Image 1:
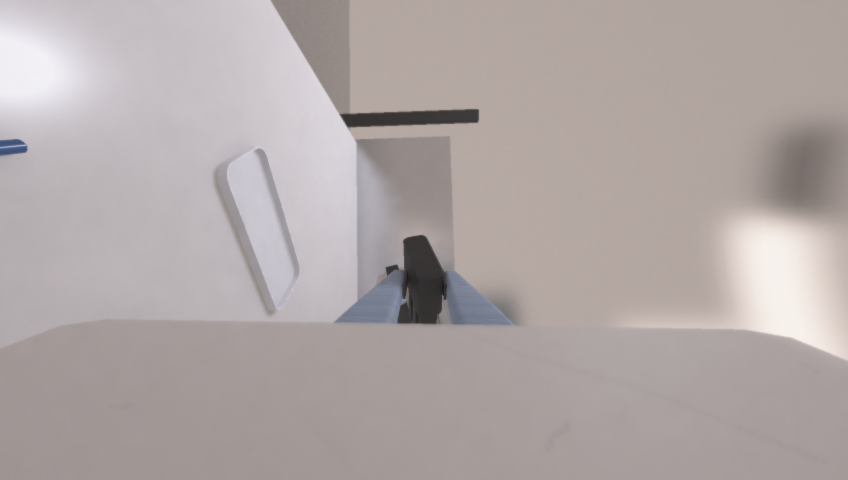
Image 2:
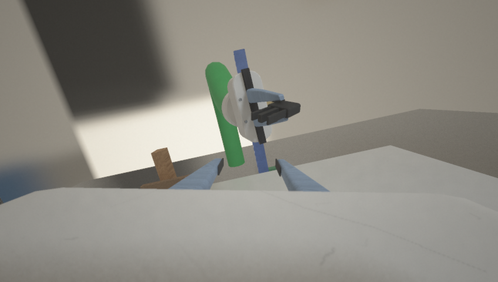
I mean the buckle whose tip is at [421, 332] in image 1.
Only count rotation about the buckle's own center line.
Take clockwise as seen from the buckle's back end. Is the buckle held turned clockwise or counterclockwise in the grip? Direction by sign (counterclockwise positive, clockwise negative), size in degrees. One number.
+17
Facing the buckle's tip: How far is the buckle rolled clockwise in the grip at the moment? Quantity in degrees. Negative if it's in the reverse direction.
+17
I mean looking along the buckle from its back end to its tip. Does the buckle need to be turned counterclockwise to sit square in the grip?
no
